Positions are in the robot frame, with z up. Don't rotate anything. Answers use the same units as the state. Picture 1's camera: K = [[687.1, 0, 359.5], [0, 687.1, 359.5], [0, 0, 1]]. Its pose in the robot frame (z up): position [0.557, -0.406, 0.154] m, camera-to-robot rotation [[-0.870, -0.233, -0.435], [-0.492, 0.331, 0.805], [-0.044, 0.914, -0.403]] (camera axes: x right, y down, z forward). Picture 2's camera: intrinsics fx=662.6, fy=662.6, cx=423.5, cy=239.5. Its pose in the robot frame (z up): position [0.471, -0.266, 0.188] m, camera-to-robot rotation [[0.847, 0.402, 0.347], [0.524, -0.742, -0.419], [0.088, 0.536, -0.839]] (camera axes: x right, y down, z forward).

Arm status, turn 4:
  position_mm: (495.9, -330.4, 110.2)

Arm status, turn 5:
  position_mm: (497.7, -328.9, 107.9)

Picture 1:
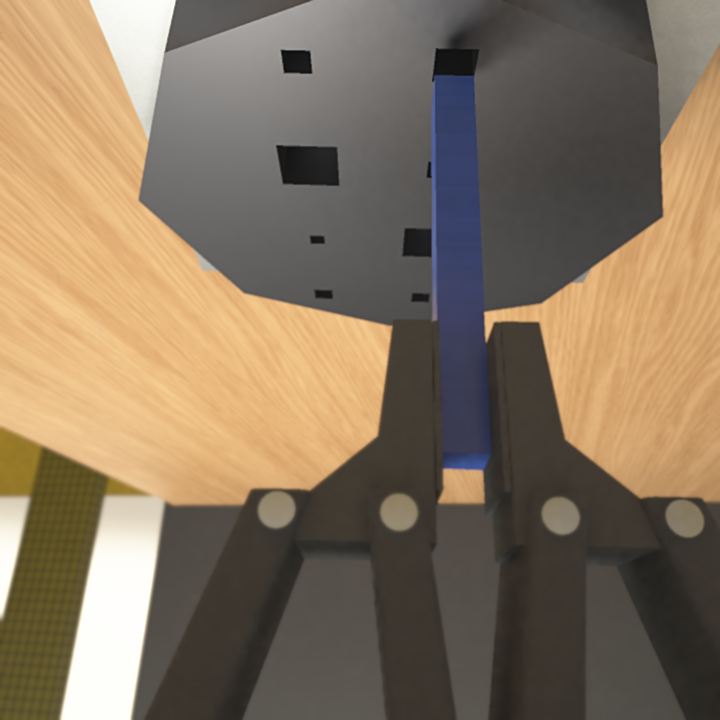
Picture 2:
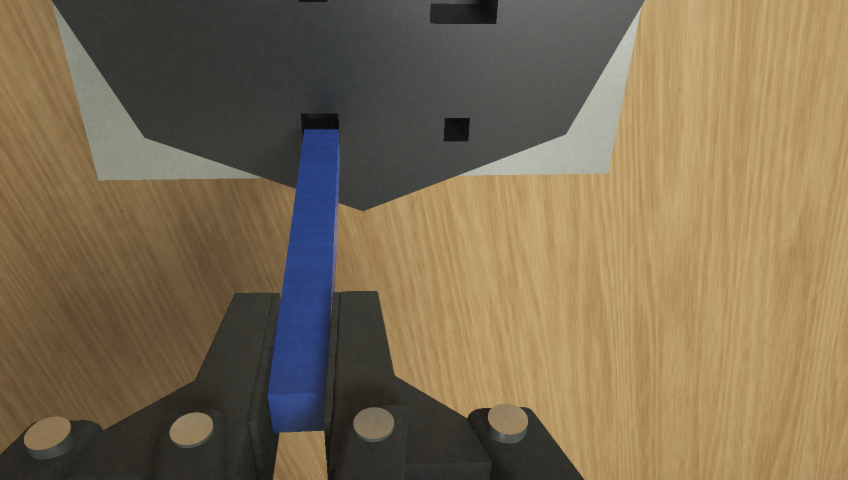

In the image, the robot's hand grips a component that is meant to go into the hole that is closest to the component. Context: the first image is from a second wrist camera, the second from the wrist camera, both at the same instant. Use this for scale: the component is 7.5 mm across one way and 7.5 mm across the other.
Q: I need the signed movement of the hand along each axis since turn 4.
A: (1.8, 1.5, -2.3)

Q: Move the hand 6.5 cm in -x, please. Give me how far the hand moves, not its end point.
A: (-65.0, 0.0, 0.0)

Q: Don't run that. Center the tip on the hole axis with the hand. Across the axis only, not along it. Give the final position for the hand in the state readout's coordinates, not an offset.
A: (497.0, -329.0, 107.9)
